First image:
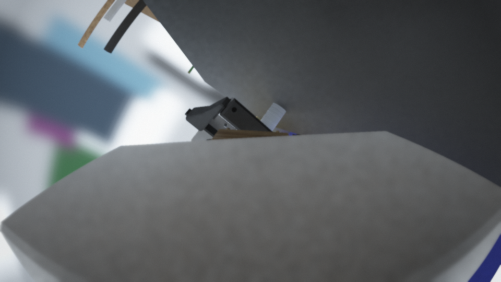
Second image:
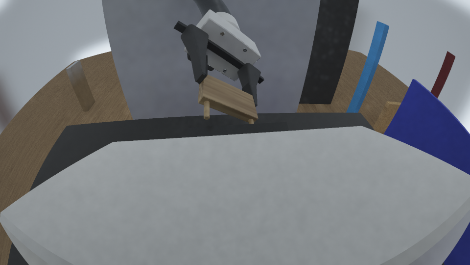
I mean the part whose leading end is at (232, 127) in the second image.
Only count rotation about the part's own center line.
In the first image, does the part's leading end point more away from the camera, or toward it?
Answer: away

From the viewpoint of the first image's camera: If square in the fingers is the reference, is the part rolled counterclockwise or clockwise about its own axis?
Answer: clockwise

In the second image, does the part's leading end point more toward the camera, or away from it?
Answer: toward
